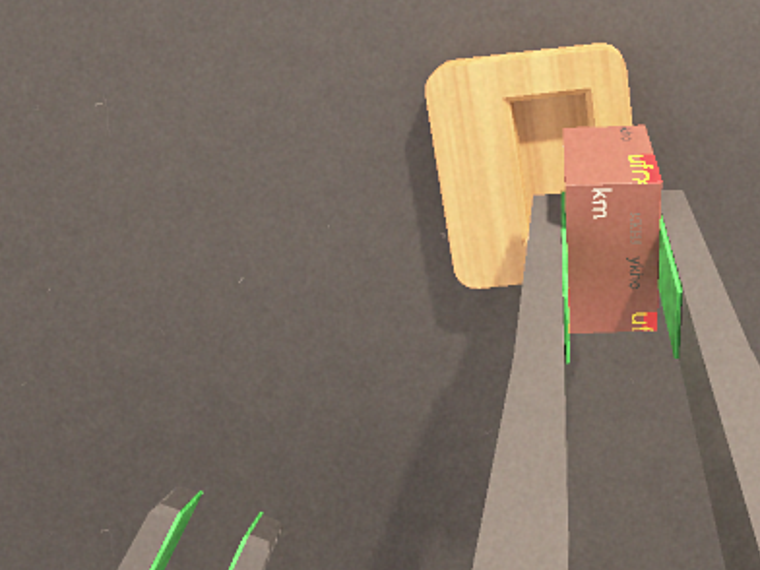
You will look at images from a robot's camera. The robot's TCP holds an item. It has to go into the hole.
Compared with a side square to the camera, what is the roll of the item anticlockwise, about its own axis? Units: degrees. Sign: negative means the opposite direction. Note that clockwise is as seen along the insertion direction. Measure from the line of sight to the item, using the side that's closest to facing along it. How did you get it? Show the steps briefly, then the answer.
Across its leading end, its midline runs from [565, 196] to [643, 193]
Square to the camera, that would run from [565, 200] to [643, 189]
So it's rolled about 6° clockwise
Final answer: -6
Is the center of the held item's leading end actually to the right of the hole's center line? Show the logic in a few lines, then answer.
Leading end at [604, 195], hole at [556, 168]
Gap along the axis ≈ 15.7 mm
Pushed straight in, it lands at [601, 173]
Its miss has a component of 45.4 px to the right
Scale that way ≈ 3.31 px/mm
Offset = 45.4 / 3.31 = 13.7 mm
Final answer: yes
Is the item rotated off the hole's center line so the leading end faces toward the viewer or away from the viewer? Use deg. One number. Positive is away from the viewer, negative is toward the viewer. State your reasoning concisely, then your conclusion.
Leading end at [604, 195]
20 mm back along its center line: [610, 241]
If it were straight, that would be at [608, 229]
The difference has a component of 12.5 px away from the viewer
At about 3.78 px/mm, that's 12.5 / 3.78 = 3.3 mm
Its rear end leans asin(3.3 / 20) = 9° that way, so its leading end points toward the viewer
Final answer: -9
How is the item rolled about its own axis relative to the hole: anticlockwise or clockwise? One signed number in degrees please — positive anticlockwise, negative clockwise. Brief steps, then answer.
Across its leading end, its midline runs from [565, 196] to [643, 193]
Matched to the hole, that would run from [565, 199] to [643, 190]
So it's rolled about 5° clockwise
Final answer: -5
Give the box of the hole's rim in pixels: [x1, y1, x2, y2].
[509, 95, 601, 238]
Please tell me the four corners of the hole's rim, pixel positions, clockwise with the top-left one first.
[509, 103], [585, 95], [601, 230], [528, 238]
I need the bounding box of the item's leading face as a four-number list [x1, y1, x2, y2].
[563, 125, 644, 259]
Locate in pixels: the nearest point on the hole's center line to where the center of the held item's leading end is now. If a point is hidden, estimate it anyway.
[554, 190]
